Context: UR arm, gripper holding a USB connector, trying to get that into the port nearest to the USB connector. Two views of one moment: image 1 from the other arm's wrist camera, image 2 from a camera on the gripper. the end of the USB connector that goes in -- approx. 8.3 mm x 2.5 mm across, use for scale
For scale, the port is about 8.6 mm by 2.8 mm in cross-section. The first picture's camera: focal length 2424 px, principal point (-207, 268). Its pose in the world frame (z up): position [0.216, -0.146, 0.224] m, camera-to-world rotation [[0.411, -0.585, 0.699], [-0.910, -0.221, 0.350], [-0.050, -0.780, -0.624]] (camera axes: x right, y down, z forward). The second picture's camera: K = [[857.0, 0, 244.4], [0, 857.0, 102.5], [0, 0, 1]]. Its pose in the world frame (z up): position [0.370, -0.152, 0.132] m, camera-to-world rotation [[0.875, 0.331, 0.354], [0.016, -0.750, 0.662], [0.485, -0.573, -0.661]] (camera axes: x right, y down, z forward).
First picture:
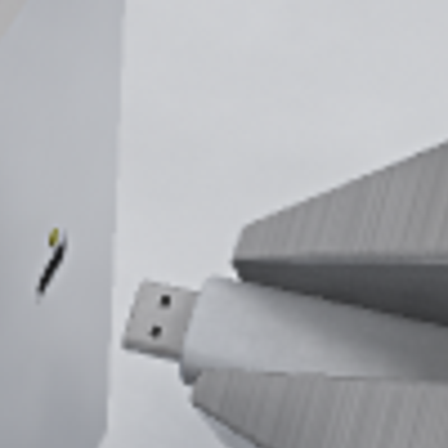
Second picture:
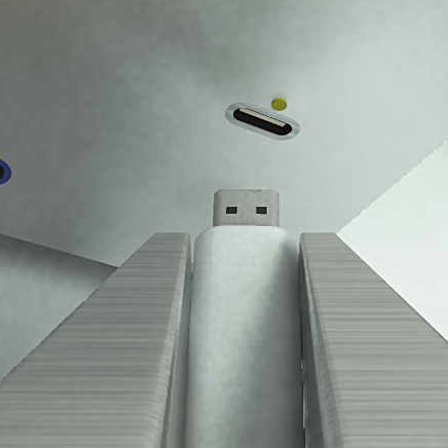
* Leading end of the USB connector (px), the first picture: (132, 314)
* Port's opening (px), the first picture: (51, 267)
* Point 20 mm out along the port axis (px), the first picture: (229, 309)
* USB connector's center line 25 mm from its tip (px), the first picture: (360, 367)
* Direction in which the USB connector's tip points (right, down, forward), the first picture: [-0.91, -0.22, 0.35]
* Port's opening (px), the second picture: (262, 121)
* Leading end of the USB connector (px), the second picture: (246, 194)
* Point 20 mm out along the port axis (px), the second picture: (262, 253)
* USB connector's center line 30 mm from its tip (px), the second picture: (243, 431)
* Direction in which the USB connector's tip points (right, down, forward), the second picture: [0.01, -0.75, 0.66]
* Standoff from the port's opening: 9.4 mm
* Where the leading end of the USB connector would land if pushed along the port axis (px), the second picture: (247, 136)
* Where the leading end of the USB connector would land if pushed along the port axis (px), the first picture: (50, 294)
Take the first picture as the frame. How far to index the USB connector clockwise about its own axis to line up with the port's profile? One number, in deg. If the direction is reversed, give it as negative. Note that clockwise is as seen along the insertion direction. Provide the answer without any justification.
29
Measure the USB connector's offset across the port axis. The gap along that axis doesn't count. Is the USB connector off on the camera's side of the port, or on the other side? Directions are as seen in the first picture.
the other side
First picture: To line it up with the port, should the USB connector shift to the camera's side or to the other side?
the camera's side
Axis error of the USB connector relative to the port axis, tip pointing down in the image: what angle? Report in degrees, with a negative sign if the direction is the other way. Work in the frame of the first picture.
0
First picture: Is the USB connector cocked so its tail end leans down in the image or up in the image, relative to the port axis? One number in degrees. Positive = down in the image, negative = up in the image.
0
